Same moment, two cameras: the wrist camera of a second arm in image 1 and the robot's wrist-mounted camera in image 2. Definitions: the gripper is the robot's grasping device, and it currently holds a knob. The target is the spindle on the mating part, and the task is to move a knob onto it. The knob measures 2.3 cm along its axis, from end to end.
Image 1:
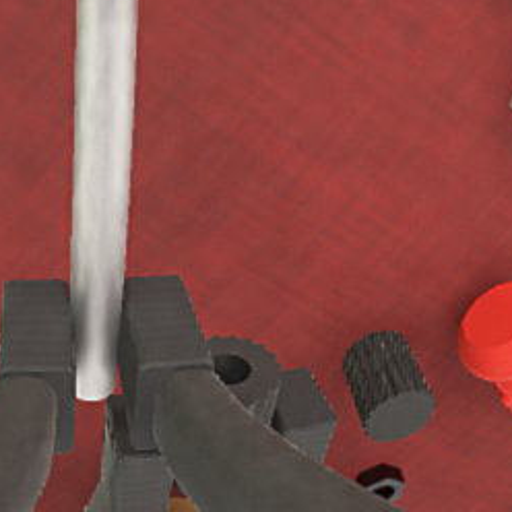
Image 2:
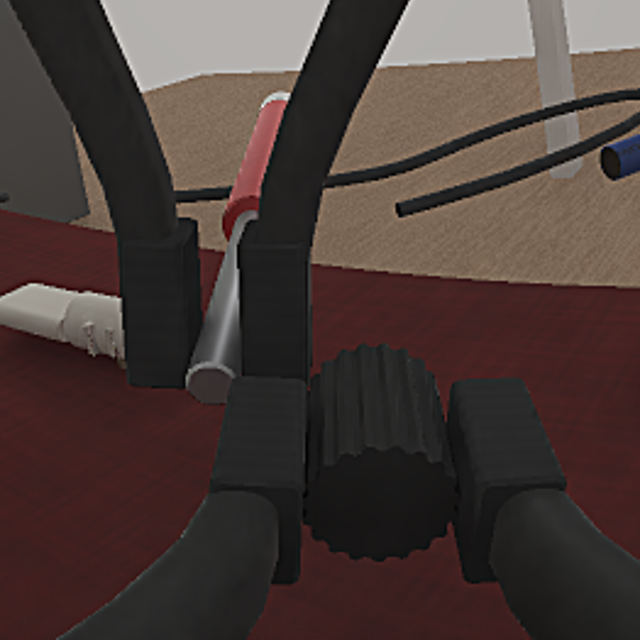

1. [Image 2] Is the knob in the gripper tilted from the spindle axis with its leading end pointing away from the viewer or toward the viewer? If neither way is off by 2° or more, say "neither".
neither
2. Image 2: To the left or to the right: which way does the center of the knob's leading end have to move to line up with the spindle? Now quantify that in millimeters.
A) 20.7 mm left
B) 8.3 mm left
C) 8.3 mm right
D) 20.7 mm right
A
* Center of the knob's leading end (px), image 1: [227, 369]
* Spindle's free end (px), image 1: [91, 386]
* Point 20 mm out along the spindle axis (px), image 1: [85, 467]
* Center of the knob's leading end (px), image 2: [372, 398]
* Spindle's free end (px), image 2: [211, 386]
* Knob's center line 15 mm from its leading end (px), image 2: [377, 463]
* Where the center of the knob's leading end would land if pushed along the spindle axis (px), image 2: [372, 397]
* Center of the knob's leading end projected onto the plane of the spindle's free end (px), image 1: [227, 368]
